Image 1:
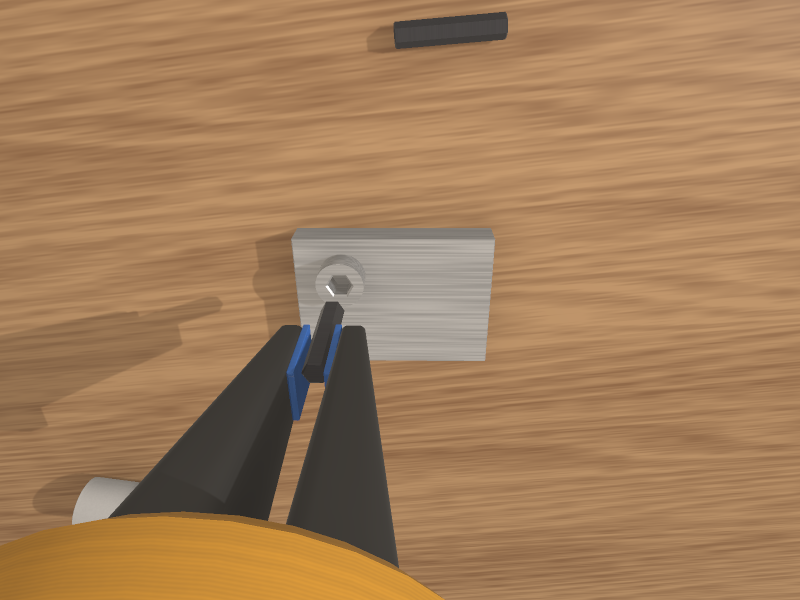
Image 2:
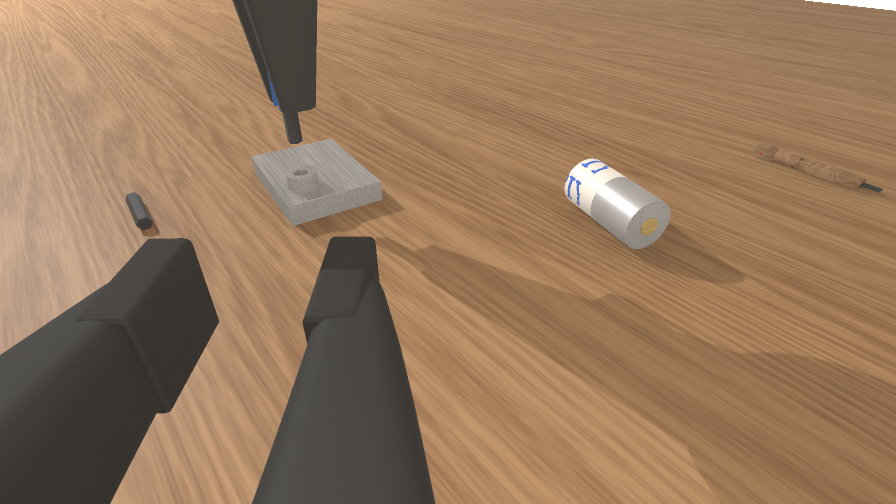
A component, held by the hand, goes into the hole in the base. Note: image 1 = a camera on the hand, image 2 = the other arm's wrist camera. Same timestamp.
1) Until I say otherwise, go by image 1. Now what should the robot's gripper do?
It's lined up and straight, so slide it straight in.
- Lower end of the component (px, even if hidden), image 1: (332, 309)
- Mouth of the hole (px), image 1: (339, 286)
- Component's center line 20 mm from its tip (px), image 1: (323, 344)
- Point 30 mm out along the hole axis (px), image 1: (326, 331)
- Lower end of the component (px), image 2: (295, 141)
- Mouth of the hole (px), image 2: (301, 171)
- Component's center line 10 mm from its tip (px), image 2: (291, 122)
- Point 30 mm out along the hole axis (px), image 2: (290, 116)
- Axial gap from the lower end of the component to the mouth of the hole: 17 mm
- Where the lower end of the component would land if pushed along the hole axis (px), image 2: (301, 171)
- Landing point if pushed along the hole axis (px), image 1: (339, 286)
